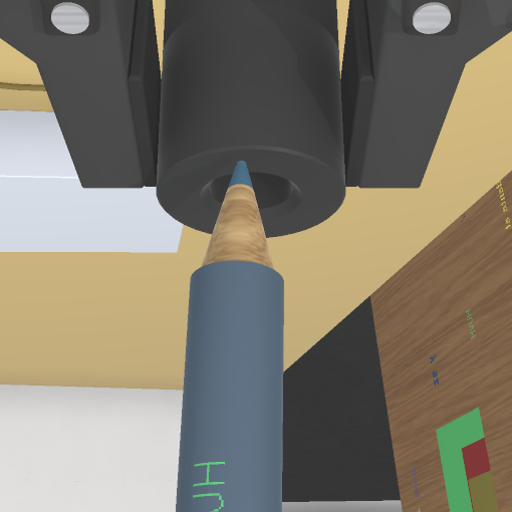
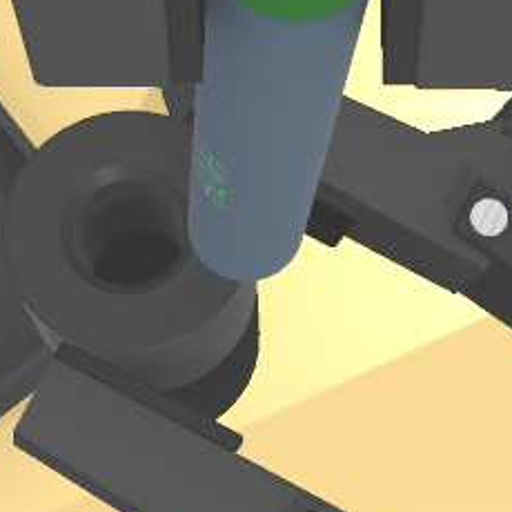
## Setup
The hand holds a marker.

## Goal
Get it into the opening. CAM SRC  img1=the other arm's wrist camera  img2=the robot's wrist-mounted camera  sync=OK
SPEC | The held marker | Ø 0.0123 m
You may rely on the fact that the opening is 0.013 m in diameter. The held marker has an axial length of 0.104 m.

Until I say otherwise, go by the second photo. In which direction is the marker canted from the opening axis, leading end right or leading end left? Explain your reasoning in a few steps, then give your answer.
Leading end at (238, 267)
50 mm back along its center line: (261, 135)
If it were straight, that would be at (226, 133)
The difference has a component of 34.6 px right
At about 11.01 px/mm, that's 34.6 / 11.01 = 3.1 mm
Its back end leans asin(3.1 / 50) = 4° that way, so its leading end points left
Answer: left
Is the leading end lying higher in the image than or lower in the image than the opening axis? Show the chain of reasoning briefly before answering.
Leading end at (238, 267), opening at (127, 228)
Gap along the axis ≈ 2.1 mm
Pushed straight in, it lands at (239, 272)
Its miss has a component of 43.1 px down in the image
Scale that way ≈ 8.33 px/mm
Offset = 43.1 / 8.33 = 5.2 mm
Answer: lower
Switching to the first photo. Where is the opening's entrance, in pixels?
(250, 198)
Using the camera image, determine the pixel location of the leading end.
(241, 163)
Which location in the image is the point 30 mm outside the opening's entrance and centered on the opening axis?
(250, 384)
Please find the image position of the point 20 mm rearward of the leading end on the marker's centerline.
(236, 291)
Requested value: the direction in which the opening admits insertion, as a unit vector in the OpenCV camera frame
[0.00, -0.91, 0.41]
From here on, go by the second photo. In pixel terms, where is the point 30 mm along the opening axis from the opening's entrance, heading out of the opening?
(105, 151)
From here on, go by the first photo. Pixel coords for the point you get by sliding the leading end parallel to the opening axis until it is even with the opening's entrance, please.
(241, 150)
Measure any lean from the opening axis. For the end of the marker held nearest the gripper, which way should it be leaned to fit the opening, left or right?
right
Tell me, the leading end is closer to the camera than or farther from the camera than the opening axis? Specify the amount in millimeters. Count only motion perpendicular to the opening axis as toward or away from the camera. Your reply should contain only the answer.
14.0 mm closer
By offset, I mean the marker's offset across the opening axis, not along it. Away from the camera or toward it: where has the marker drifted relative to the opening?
Toward it
